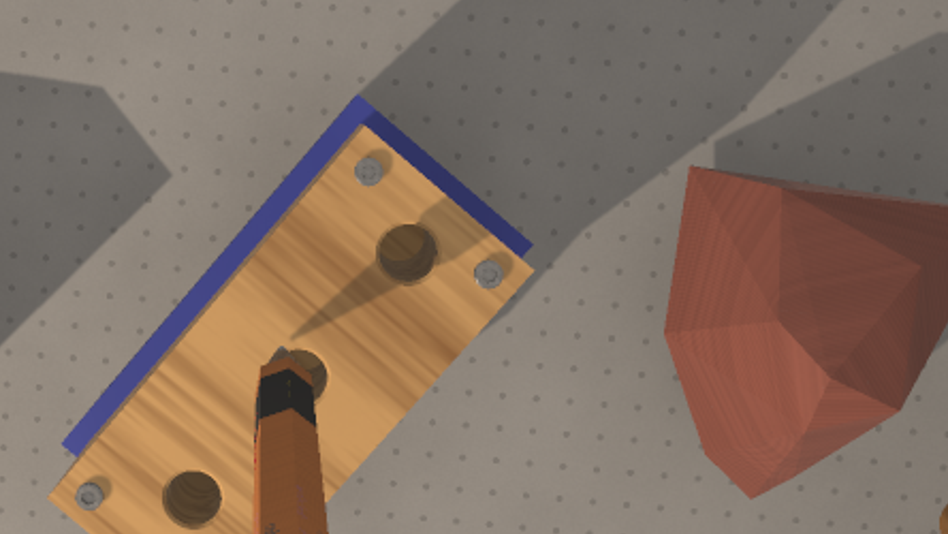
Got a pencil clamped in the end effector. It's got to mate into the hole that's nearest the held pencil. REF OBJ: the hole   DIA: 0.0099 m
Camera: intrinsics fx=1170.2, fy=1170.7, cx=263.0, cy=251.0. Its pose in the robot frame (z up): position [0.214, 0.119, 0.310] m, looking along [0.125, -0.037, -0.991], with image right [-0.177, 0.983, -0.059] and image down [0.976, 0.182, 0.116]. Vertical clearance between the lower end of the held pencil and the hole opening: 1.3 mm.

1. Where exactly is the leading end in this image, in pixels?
[281, 348]

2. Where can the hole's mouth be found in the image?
[298, 378]

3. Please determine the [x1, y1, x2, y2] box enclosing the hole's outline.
[270, 350, 327, 406]

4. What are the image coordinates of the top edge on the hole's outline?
[299, 350]

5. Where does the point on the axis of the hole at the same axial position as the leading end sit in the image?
[298, 380]

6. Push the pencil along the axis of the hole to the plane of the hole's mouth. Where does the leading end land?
[281, 346]

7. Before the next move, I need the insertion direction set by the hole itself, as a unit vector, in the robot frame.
[0.00, 0.00, -1.00]

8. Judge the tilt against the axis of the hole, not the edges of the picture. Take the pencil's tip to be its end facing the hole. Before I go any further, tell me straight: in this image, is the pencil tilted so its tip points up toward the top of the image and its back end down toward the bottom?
Yes

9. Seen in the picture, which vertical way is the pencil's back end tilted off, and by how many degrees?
Down, 8.5°

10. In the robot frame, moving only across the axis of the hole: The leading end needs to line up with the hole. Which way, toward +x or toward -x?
+x

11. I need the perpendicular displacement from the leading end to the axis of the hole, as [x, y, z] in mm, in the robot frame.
[4.9, 3.9, 0.0]

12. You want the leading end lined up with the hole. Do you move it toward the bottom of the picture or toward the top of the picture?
down

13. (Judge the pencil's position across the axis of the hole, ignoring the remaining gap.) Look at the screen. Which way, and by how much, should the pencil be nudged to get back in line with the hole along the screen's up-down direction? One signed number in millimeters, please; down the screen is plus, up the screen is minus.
+6 mm

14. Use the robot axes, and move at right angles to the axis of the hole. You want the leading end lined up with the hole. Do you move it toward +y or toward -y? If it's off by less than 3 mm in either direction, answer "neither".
+y

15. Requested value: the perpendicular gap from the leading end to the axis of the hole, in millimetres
6 mm
